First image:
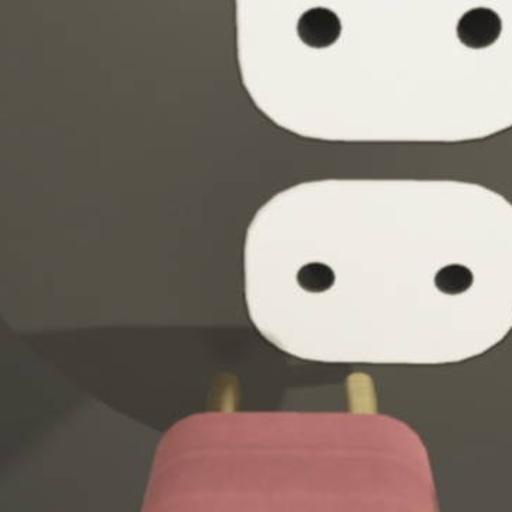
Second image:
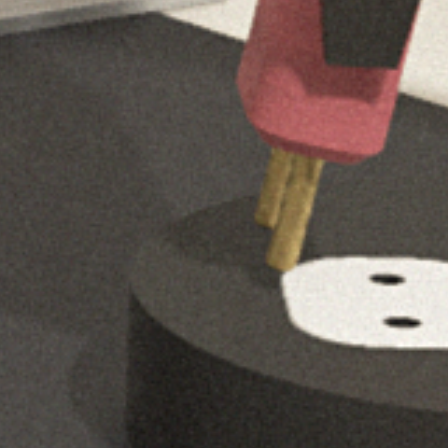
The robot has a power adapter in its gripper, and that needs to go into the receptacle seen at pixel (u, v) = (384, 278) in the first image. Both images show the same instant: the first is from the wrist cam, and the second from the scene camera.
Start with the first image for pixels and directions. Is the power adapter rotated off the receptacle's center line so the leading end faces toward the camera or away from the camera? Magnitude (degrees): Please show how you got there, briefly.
If it were straight, the power adapter would be seen about 45° from end-on
It's seen about 34° from end-on
Its rear end leans 45 - 34 = 11° toward the camera, so its leading end points away from the camera
So: Away, 11°
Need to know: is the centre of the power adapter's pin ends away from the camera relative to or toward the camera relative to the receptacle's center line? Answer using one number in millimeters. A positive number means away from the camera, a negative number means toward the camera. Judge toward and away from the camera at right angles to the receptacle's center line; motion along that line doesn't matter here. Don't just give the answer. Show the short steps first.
The first image: leading end at (291, 384), receptacle at (384, 278)
The second image: leading end at (273, 246), receptacle at (394, 300)
Let g be the gap along the axis, d the offset away from the first image's camera, and s the offset to the right in the first image
s ≈ -13.7 mm
In the first image it looks 13.2 mm out along the axis: 0.62 g + 0.78 d + 0.07 s = 13.2
In the second image it looks 6.7 mm out along the axis: 0.95 g - 0.06 d - 0.31 s = 6.7
Solving: g = 3.6 mm, d = 15.3 mm
So: 15.3
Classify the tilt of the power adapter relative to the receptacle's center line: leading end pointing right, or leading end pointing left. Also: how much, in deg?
Left, 1°
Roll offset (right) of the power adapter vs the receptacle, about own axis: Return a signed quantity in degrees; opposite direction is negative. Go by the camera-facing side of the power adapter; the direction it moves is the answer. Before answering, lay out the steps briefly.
Across its leading end, its midline runs from (211, 383) to (373, 384)
Matched to the receptacle, that would run from (211, 383) to (373, 385)
So it's rolled about 0°
So: 0
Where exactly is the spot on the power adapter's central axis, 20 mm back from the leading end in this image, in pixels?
(290, 481)
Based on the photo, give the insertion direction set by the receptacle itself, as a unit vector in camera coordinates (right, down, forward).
[0.04, -0.43, 0.90]
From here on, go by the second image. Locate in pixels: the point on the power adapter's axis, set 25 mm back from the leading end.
(316, 83)
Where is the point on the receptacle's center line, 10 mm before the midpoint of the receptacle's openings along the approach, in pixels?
(398, 232)
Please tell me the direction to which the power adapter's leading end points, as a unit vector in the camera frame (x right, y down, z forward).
[-0.23, 0.94, 0.25]
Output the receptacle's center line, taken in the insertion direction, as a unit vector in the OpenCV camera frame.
[-0.03, 0.97, 0.26]
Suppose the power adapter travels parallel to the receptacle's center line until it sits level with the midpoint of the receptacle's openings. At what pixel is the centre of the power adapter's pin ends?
(272, 269)
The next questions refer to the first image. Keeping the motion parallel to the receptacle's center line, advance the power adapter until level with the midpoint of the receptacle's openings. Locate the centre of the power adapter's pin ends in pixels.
(292, 366)
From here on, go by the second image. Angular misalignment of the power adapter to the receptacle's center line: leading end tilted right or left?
Left
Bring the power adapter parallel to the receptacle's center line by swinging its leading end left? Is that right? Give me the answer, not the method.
No
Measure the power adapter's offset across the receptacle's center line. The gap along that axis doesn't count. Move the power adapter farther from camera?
No
